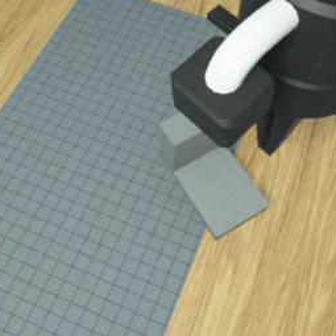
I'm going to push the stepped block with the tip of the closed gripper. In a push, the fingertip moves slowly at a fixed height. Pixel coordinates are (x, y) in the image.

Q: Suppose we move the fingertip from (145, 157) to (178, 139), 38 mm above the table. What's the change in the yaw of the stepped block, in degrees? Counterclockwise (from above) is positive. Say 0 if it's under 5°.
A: -12
